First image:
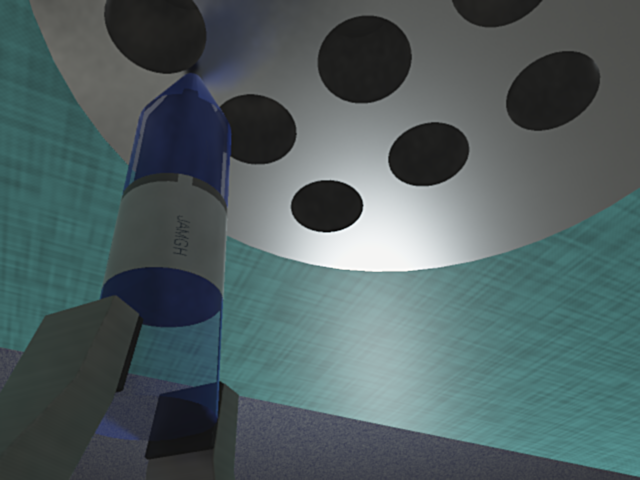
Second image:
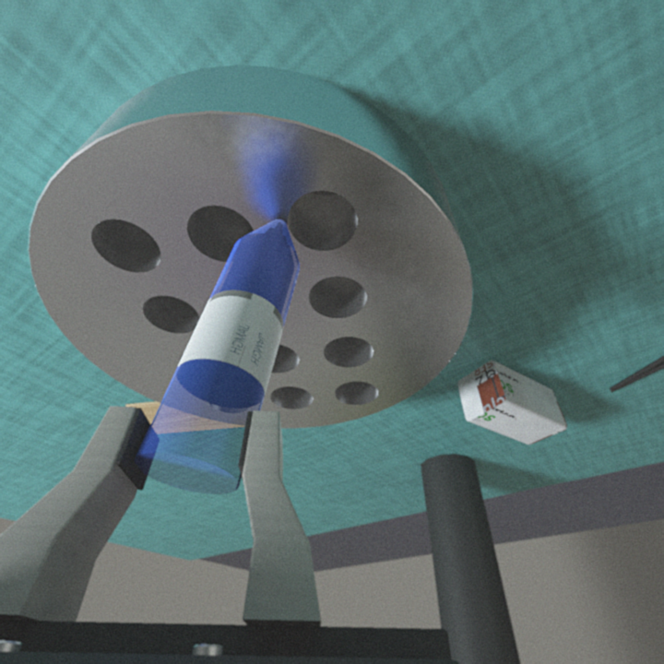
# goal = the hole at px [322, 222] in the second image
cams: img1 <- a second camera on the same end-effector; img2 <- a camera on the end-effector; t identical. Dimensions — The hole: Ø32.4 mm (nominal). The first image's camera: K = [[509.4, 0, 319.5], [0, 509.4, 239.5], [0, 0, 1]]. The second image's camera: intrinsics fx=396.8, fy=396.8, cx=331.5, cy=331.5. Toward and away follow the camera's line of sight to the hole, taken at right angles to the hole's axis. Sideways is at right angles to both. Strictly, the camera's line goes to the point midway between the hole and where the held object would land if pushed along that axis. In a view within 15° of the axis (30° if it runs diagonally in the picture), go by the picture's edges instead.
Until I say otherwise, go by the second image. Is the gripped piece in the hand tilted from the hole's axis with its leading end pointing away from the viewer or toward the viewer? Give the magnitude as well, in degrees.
toward, 2°
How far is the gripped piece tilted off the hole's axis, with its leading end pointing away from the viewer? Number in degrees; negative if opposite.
-2
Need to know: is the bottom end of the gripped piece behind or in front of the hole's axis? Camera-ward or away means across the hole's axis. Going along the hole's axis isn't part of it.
behind
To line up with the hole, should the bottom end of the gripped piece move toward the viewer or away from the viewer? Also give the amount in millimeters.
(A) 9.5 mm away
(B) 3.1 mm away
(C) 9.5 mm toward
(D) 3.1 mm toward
D
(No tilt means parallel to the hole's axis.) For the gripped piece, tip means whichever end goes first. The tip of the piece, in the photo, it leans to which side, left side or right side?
right
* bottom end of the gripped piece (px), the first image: (192, 82)
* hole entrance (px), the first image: (156, 28)
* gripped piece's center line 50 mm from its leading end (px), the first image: (178, 187)
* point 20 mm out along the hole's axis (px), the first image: (141, 58)
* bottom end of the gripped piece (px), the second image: (279, 226)
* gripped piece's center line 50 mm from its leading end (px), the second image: (251, 302)
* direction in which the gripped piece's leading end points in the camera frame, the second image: [0.13, -0.76, 0.64]
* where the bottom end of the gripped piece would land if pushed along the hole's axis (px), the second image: (280, 222)
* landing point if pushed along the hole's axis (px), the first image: (193, 77)
